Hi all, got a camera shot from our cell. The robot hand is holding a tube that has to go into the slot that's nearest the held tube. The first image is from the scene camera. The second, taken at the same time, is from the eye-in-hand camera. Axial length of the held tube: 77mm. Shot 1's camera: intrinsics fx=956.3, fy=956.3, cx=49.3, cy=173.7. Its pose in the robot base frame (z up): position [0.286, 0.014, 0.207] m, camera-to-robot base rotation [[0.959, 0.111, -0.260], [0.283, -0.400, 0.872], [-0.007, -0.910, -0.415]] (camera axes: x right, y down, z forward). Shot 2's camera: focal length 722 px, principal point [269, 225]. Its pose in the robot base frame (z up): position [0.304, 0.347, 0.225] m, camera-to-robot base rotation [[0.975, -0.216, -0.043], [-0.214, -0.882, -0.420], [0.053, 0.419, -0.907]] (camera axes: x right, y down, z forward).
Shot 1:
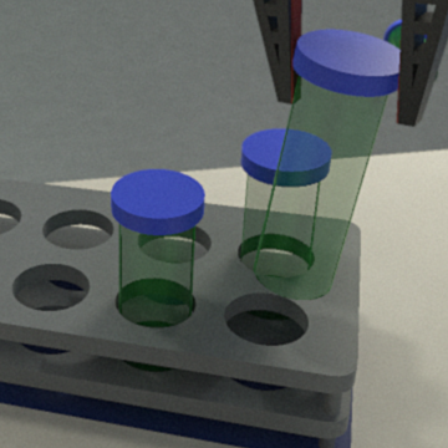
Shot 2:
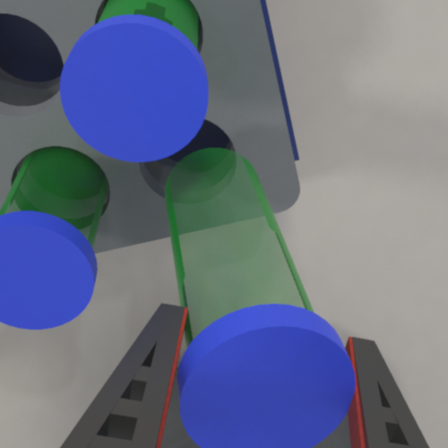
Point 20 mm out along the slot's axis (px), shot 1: [271, 268]
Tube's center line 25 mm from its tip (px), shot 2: [225, 239]

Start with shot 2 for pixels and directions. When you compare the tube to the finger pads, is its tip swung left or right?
Left
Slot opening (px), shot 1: [266, 318]
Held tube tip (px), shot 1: [291, 277]
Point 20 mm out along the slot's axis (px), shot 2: [186, 196]
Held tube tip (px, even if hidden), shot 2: [212, 190]
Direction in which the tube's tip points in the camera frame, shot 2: [-0.19, -0.48, 0.86]
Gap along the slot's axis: 18.2 mm

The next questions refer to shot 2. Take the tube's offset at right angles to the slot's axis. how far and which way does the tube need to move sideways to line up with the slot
6.5 mm left

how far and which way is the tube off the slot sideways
6.5 mm right

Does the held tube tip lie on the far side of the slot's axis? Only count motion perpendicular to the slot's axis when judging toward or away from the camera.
No
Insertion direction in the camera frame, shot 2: [-0.08, -0.51, 0.85]
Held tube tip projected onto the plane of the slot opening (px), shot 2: [211, 158]
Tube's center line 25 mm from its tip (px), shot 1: [309, 211]
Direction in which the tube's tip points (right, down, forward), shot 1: [-0.08, 0.84, 0.53]
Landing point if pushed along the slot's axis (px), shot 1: [286, 323]
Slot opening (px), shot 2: [187, 161]

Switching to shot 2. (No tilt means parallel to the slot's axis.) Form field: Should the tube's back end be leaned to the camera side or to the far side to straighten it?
The back end should be leaned 2° to the far side.

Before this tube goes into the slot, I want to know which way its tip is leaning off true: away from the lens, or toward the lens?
Away from the lens
